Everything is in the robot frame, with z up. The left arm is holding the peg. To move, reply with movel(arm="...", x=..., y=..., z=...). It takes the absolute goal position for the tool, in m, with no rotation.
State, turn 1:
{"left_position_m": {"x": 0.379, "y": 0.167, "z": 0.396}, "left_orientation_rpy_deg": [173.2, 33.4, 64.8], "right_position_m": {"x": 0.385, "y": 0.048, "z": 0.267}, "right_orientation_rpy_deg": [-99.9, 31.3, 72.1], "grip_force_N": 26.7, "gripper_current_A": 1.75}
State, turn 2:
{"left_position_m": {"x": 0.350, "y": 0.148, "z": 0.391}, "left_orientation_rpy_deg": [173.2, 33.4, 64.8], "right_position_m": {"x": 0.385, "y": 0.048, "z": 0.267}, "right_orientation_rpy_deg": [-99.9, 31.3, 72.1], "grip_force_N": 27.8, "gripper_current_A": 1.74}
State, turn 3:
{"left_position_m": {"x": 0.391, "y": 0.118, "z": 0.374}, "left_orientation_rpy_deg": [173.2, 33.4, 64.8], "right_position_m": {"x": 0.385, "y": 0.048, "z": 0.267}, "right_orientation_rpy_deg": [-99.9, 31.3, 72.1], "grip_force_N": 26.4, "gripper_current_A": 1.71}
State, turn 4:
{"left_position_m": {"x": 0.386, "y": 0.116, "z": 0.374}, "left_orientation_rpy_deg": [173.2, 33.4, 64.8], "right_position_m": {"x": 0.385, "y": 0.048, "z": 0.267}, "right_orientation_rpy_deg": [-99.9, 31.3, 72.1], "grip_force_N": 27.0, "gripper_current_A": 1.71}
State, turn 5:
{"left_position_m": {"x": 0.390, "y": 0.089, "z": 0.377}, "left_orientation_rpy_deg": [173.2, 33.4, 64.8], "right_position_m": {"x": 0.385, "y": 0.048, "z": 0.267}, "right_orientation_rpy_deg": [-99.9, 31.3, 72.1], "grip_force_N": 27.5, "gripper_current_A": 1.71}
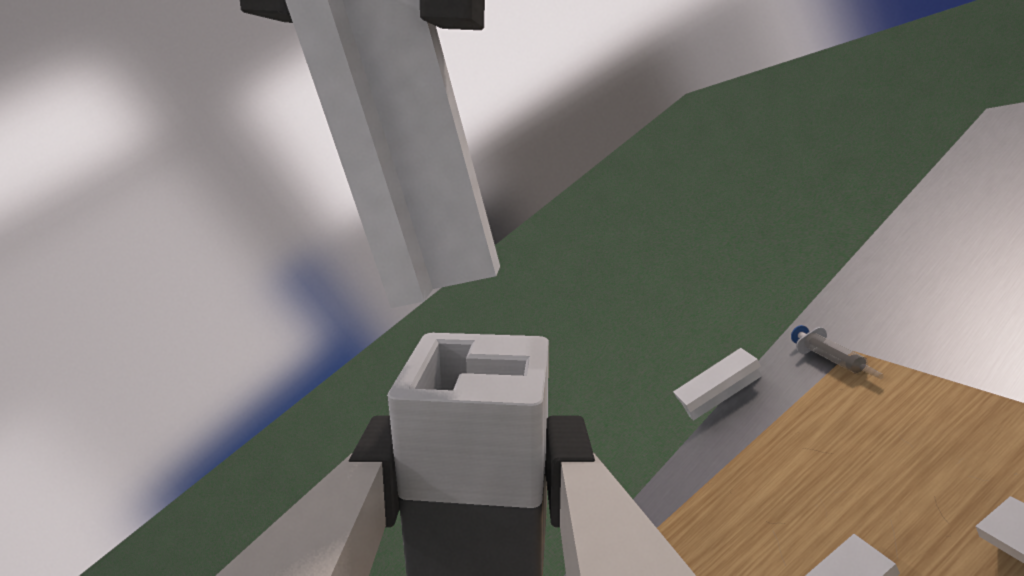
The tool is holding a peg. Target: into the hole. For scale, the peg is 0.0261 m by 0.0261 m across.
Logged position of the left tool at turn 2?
{"x": 0.350, "y": 0.148, "z": 0.391}

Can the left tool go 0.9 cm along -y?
movel(arm="left", x=0.390, y=0.080, z=0.377)
